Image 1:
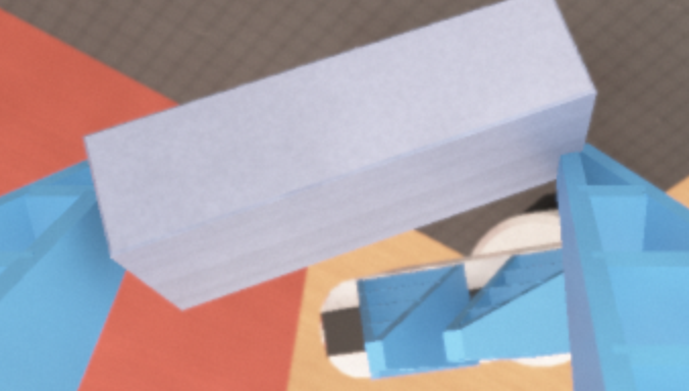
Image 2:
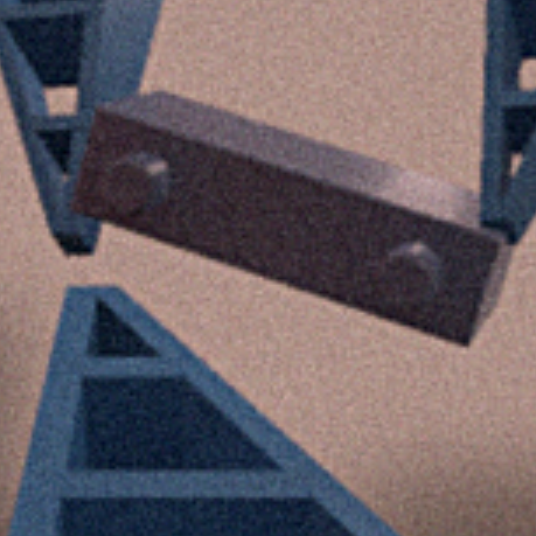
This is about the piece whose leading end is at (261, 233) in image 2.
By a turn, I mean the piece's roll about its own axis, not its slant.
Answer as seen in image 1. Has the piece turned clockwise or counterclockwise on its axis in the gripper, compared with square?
counterclockwise
